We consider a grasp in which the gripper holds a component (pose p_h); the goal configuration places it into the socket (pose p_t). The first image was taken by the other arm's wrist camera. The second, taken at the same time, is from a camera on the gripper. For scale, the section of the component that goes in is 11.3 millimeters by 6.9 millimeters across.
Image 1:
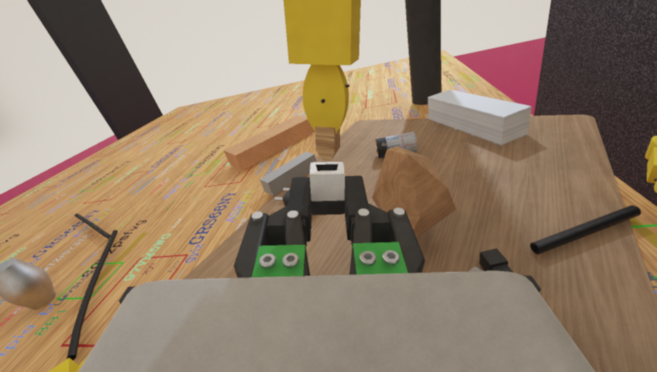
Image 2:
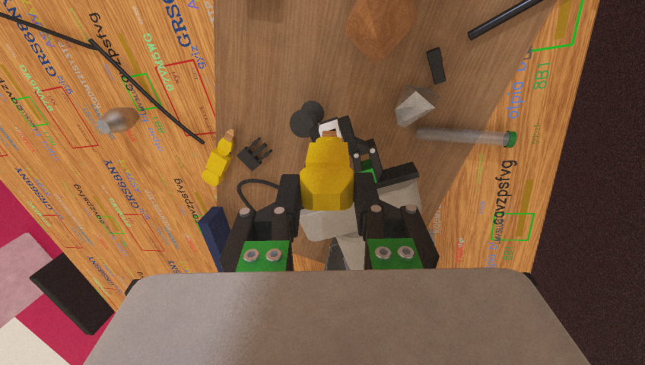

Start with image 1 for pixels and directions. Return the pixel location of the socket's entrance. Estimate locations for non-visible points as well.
(327, 167)
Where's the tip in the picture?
(327, 159)
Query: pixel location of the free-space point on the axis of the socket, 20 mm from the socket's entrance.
(325, 128)
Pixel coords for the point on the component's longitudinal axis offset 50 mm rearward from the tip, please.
(324, 48)
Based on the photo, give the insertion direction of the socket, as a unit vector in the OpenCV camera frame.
[0.02, 0.85, 0.52]
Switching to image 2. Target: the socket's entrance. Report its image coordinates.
(330, 134)
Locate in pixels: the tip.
(329, 132)
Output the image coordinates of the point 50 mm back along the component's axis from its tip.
(328, 156)
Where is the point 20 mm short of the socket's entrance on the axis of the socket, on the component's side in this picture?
(329, 142)
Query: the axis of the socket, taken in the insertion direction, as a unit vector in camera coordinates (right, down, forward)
[0.04, -0.48, 0.88]
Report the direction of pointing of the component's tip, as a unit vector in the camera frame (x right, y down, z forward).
[0.04, -0.48, 0.88]
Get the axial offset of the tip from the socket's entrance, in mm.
3.0 mm
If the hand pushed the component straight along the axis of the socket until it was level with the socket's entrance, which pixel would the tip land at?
(329, 131)
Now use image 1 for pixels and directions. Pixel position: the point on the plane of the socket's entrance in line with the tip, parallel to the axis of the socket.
(327, 165)
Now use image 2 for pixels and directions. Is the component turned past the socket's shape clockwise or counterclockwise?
clockwise
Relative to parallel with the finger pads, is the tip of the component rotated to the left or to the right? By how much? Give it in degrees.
right, 2 deg
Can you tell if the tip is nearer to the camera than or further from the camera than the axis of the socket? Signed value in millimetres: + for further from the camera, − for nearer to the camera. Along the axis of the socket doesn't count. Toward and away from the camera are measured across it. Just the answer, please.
-2.5
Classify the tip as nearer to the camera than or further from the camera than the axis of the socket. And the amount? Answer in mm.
nearer, 2.5 mm
